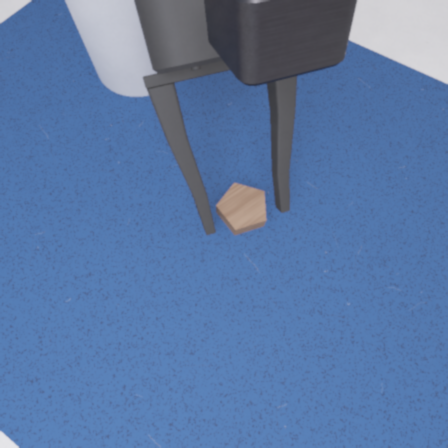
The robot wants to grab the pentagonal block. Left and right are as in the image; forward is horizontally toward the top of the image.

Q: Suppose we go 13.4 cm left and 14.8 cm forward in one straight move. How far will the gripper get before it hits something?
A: About 1.2 cm
